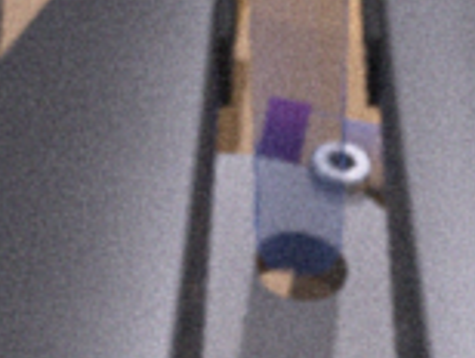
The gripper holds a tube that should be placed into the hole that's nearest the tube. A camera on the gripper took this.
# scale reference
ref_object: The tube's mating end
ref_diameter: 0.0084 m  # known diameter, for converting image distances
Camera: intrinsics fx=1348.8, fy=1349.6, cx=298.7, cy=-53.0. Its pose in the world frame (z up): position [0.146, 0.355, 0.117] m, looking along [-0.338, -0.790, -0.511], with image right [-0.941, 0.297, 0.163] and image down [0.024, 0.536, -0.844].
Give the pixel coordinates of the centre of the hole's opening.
x=301, y=265
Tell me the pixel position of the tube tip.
x=299, y=247
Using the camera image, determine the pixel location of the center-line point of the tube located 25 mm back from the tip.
x=299, y=43
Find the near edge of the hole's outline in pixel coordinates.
x=293, y=299
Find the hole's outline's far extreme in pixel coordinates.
x=308, y=232
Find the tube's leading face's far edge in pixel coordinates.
x=305, y=218
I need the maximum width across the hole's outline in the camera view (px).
96 px
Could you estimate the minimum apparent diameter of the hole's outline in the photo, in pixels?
68 px
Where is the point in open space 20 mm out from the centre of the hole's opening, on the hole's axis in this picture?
x=338, y=101
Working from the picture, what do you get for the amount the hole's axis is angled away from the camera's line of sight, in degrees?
46 deg
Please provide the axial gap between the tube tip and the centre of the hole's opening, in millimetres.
0.8 mm
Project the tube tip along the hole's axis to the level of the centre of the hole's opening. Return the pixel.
x=297, y=253
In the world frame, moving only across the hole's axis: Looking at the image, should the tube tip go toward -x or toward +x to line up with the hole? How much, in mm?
+x, 0.1 mm
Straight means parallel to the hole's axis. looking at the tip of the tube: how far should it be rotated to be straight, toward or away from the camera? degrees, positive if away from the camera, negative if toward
-5°
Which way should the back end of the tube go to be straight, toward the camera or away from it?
Away from the camera, by 5°.
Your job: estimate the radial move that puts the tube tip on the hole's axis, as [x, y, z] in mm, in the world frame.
[0.1, 1.6, 0.0]
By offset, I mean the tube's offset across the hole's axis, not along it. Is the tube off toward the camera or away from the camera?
away from the camera
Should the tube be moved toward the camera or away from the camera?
toward the camera
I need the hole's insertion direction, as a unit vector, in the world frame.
[0.00, 0.00, -1.00]
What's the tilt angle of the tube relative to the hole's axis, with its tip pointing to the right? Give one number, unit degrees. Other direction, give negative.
9
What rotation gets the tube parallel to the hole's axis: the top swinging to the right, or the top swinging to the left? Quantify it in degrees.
right, 9 deg
